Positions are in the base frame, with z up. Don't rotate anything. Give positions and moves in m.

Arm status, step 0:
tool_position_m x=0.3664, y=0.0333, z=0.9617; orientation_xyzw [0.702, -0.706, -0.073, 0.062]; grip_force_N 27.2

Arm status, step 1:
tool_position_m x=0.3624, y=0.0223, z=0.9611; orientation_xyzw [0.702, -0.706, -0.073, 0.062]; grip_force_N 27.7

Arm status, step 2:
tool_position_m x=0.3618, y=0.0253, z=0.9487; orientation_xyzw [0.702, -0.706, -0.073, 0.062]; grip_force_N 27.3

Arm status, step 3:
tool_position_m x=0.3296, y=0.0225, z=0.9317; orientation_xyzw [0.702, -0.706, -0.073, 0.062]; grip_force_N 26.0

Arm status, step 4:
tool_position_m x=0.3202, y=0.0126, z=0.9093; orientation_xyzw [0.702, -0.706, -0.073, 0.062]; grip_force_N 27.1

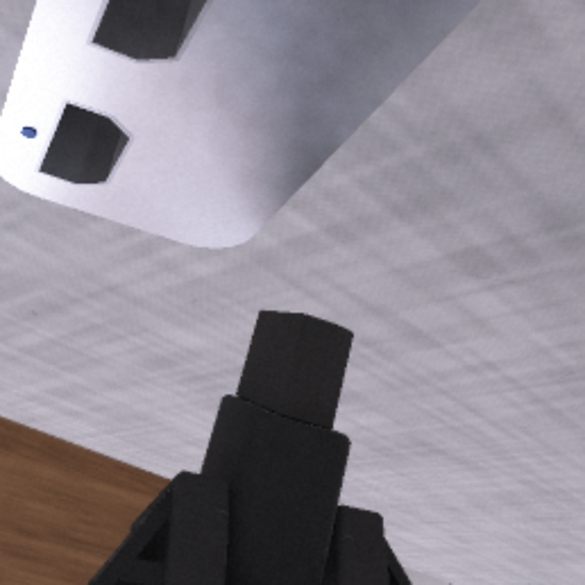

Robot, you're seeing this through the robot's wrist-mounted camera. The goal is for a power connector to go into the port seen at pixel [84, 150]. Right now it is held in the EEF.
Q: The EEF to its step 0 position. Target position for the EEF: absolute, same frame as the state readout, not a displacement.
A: x=0.3664, y=0.0333, z=0.9617

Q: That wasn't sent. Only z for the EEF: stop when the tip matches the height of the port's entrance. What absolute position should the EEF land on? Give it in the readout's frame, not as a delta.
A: x=0.3202, y=0.0126, z=0.8994
